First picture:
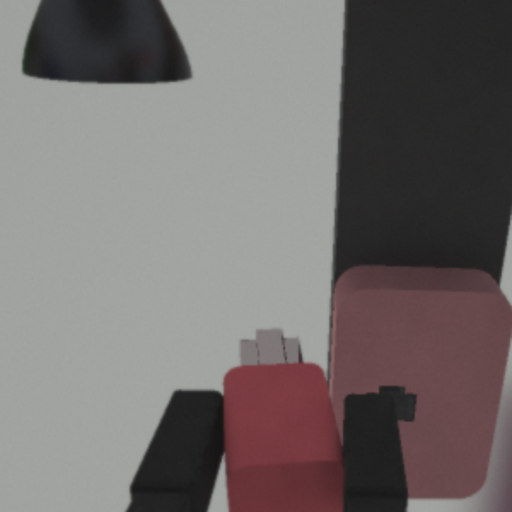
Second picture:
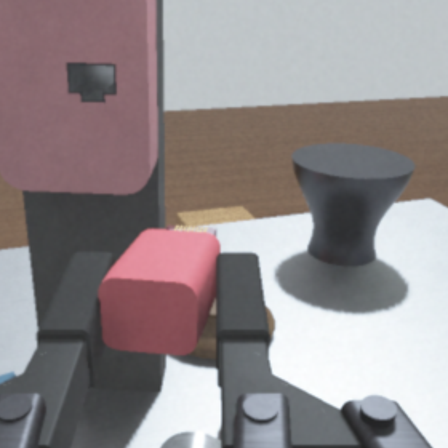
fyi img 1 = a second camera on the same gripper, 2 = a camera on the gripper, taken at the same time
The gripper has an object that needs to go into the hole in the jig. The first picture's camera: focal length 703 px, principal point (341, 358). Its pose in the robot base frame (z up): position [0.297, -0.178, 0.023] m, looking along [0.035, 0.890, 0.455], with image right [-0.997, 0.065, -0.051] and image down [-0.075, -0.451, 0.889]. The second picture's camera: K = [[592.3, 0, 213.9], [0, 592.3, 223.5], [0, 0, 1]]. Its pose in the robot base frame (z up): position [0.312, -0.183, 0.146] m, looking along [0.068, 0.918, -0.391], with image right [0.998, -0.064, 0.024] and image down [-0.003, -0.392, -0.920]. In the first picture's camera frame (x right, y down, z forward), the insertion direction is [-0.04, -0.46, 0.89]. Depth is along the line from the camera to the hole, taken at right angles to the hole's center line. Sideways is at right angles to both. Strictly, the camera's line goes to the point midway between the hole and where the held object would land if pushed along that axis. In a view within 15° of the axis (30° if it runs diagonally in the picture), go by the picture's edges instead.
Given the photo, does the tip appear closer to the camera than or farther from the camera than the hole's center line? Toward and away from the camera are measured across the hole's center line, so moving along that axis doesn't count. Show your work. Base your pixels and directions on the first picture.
The first picture: tip at (269, 352), hole at (390, 407)
The second picture: tip at (192, 239), hole at (91, 78)
Let g be the gap along the axis, d the offset away from the first picture's camera, and s the offset to the right in the first picture
s ≈ -26.4 mm
In the first picture it looks -15.4 mm out along the axis: 0.53 g + 0.84 d + 0.11 s = -15.4
In the second picture it looks 2.7 mm out along the axis: 0.29 g - 0.45 d + 0.85 s = 2.7
Solving: g = 32.1 mm, d = -35.2 mm
Answer: Closer
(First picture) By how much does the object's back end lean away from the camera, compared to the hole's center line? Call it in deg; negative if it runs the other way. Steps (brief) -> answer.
Tip at (269, 352)
30 mm back along its center line: (281, 448)
If it were straight, that would be at (260, 435)
The difference has a component of 15.6 px farther from the camera
At about 5.15 px/mm, that's 15.6 / 5.15 = 3.0 mm
Its back end leans asin(3.0 / 30) = 6° that way, so its tip points closer to the camera
Answer: 6
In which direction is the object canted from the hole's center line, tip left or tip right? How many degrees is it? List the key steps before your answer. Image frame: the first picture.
Tip at (269, 352)
30 mm back along its center line: (281, 448)
If it were straight, that would be at (260, 435)
The difference has a component of 18.7 px right
At about 6.14 px/mm, that's 18.7 / 6.14 = 3.0 mm
Its back end leans asin(3.0 / 30) = 6° that way, so its tip points left
Answer: 6 degrees left
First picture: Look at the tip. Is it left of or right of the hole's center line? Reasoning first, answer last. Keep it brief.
Tip at (269, 352), hole at (390, 407)
Gap along the axis ≈ 32.7 mm
Pushed straight in, it lands at (275, 291)
Its miss has a component of 104.7 px left
Scale that way ≈ 3.96 px/mm
Offset = 104.7 / 3.96 = 26.4 mm
Answer: Left
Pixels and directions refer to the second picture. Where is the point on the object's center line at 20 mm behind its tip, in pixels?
(174, 270)
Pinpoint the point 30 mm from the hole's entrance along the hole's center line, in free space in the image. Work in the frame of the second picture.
(60, 100)
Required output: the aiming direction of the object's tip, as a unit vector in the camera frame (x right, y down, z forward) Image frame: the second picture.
[0.15, -0.30, 0.94]
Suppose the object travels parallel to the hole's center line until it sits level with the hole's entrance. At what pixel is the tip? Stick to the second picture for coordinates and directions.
(201, 192)
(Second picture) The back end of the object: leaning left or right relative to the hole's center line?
Left
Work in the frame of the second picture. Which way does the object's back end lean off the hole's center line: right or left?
Left
